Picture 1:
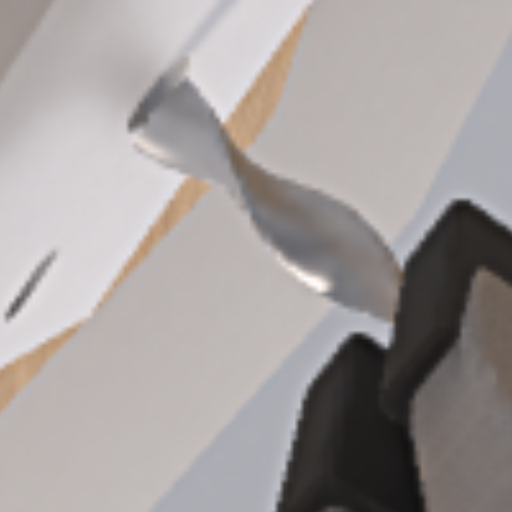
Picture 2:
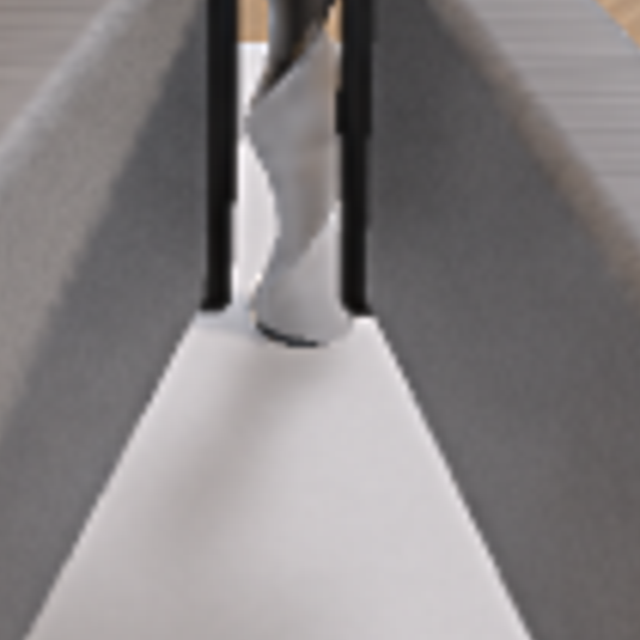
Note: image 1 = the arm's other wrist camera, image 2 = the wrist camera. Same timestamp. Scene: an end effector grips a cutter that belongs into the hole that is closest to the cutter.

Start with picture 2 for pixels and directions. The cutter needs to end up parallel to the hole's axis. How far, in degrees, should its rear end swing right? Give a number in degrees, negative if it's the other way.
1.4
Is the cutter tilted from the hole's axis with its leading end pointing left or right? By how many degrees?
right, 1.4°
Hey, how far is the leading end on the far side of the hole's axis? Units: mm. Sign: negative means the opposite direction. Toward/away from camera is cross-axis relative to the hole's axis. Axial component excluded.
-2.7
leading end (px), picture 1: (159, 113)
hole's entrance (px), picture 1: (160, 94)
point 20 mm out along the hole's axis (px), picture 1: (377, 273)
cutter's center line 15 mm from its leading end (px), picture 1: (326, 245)
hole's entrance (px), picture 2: (302, 303)
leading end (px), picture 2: (302, 321)
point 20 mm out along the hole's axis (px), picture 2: (304, 73)
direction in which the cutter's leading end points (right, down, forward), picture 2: [0.00, 0.79, 0.61]
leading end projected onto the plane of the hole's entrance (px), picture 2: (302, 336)
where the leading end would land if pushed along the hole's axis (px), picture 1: (145, 100)
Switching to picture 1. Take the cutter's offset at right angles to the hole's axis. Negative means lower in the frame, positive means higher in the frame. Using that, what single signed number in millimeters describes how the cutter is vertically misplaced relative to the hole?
-1.0 mm
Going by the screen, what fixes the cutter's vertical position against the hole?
Bring it higher
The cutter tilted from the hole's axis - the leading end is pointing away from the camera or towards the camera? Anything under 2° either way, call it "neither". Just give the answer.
neither
